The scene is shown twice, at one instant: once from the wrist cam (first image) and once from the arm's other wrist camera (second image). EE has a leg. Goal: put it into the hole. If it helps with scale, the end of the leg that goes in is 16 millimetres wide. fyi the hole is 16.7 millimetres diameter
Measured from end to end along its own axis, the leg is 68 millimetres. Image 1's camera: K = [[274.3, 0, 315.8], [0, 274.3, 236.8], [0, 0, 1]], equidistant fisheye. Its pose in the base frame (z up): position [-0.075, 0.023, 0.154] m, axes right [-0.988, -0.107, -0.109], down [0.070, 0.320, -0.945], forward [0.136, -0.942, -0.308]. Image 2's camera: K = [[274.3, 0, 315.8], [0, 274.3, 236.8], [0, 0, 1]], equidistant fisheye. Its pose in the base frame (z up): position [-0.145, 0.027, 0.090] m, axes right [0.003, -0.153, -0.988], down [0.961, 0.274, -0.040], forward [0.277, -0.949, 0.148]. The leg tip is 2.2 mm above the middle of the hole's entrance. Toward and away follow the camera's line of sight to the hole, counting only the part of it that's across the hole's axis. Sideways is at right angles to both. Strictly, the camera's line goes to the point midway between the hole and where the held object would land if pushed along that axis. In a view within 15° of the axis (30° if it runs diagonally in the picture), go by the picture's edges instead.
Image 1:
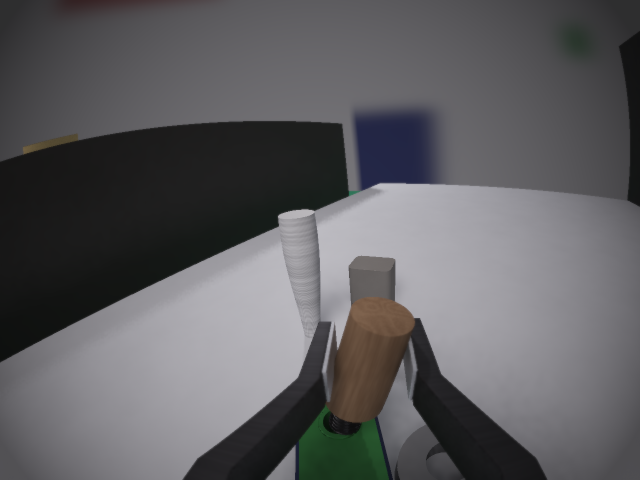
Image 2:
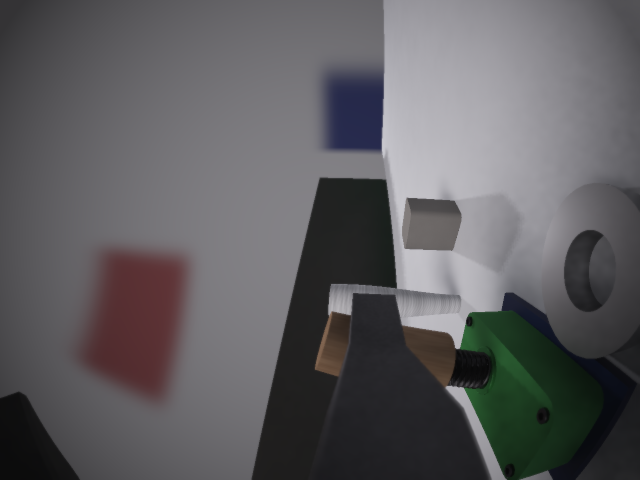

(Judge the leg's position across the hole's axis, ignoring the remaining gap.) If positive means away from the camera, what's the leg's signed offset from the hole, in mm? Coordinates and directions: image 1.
-3.0 mm

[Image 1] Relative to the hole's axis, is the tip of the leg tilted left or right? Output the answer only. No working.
left

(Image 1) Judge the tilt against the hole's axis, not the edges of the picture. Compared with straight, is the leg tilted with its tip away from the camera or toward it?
It's tilted with its tip away from the camera.

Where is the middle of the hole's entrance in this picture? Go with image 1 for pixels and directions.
(339, 420)

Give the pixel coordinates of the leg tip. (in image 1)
(344, 422)

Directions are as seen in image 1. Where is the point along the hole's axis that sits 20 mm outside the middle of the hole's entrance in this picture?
(337, 397)

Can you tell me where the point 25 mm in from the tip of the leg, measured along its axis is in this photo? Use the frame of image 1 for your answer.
(355, 393)

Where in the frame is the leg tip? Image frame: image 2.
(480, 370)

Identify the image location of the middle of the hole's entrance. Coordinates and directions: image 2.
(481, 370)

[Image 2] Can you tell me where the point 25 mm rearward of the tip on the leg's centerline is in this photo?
(430, 363)

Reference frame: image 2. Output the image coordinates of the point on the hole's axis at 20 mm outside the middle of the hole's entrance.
(439, 373)

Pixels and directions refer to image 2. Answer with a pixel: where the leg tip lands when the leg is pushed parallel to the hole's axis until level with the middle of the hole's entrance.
(485, 370)

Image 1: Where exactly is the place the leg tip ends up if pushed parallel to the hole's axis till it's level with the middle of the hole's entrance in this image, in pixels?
(344, 424)
